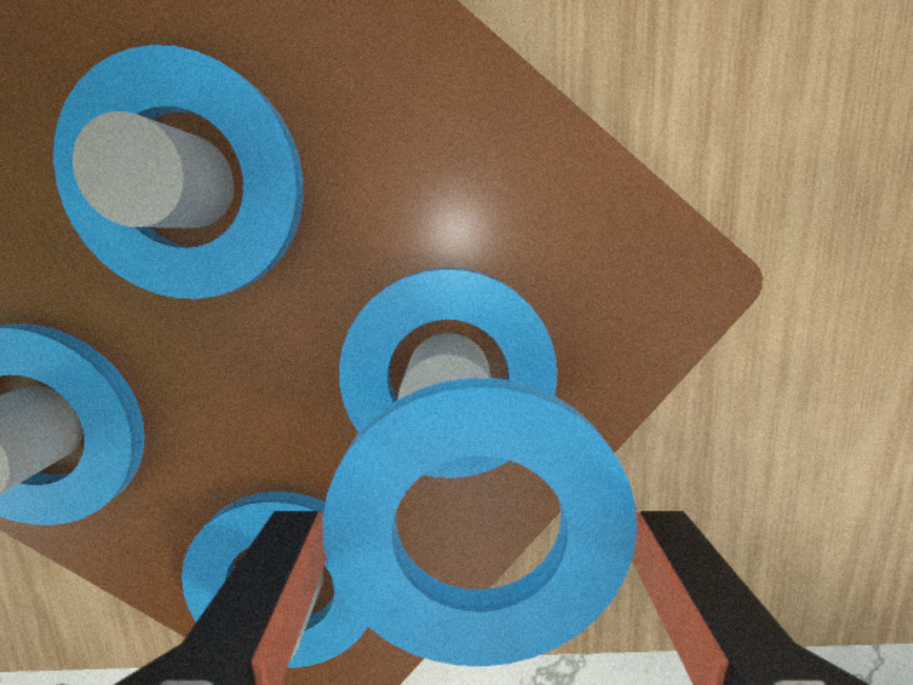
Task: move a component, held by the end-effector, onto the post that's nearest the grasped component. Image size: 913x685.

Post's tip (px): [446, 401]
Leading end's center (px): [478, 518]
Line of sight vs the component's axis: 33 deg
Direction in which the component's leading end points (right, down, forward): [0.00, -0.22, 0.98]
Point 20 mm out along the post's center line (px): [445, 436]
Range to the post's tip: 11.6 cm
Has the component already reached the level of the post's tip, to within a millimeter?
No
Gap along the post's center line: 21.8 mm
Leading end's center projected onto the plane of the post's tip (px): [474, 467]
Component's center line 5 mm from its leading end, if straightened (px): [479, 533]
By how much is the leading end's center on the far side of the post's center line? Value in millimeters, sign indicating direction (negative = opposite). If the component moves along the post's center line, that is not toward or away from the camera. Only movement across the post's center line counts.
17.7
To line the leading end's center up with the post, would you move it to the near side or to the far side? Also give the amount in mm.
Near side, 17.7 mm
